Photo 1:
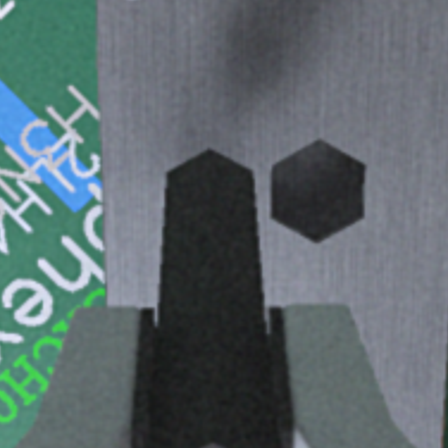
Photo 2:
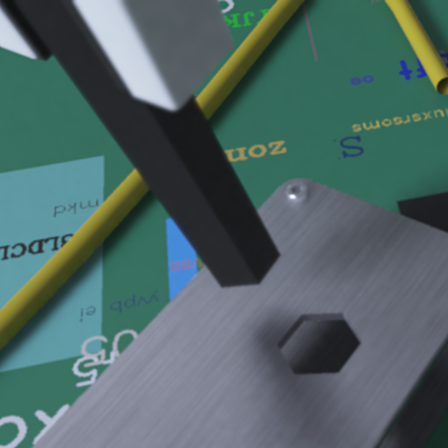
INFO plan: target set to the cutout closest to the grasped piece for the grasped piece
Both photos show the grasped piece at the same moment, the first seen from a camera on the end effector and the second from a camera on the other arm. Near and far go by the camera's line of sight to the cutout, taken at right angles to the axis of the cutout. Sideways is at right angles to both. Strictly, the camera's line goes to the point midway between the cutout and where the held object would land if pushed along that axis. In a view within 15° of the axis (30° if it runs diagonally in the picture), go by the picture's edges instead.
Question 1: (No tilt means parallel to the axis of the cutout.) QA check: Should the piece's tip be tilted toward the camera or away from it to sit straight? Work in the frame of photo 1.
The tip should be tilted 7.6° away from the camera.

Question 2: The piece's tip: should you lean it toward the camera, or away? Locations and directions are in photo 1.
away

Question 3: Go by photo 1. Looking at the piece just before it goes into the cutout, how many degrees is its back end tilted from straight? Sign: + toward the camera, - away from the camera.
-7.6°

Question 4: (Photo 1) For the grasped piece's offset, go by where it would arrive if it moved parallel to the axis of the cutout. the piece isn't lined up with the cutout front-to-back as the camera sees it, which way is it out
forward, toward the camera

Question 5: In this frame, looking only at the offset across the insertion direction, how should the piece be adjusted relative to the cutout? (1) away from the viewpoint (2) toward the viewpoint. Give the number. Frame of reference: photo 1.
1

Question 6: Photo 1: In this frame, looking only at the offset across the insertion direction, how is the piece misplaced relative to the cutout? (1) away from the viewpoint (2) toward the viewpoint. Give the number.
2

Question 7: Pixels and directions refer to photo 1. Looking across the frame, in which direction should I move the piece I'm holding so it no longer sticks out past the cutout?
To the right.

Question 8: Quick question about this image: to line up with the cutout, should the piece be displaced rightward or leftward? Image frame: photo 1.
It should be displaced rightward.

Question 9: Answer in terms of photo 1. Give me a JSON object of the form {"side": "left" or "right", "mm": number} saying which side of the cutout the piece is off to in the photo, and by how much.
{"side": "left", "mm": 15.5}

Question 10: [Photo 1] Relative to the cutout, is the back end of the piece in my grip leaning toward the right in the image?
No

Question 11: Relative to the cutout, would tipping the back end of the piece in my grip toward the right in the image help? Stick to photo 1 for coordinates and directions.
Yes
